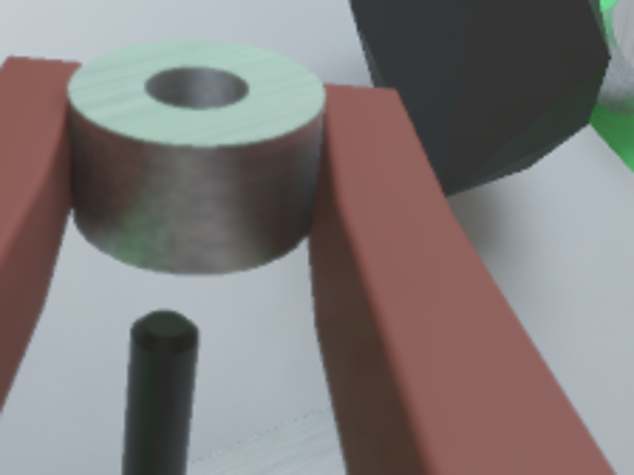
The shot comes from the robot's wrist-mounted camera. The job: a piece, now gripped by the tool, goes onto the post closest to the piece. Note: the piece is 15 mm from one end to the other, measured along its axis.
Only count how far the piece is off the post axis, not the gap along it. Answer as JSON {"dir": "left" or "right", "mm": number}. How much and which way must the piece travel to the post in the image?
{"dir": "left", "mm": 2}

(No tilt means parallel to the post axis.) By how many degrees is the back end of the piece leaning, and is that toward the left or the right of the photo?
3°, toward the left.

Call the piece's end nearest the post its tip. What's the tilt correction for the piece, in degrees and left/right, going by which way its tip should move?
3° left

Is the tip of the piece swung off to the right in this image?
Yes.
